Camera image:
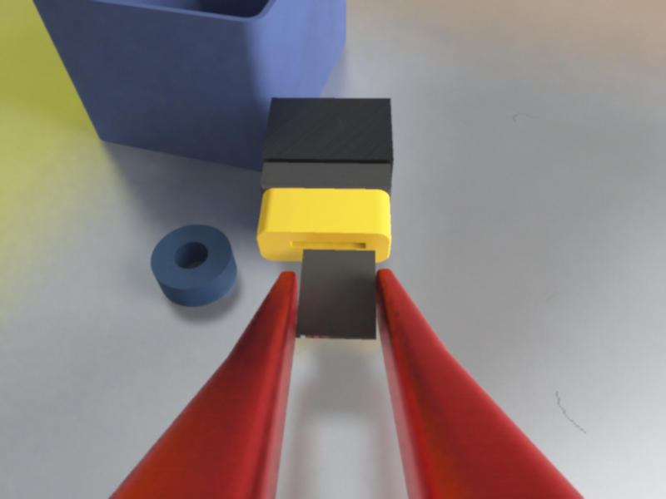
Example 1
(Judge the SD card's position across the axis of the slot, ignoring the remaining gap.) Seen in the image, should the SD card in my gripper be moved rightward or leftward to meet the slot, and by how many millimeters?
Leftward, 3.7 mm
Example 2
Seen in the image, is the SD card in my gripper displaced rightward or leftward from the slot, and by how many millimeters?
Rightward, 3.7 mm
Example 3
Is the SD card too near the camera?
No
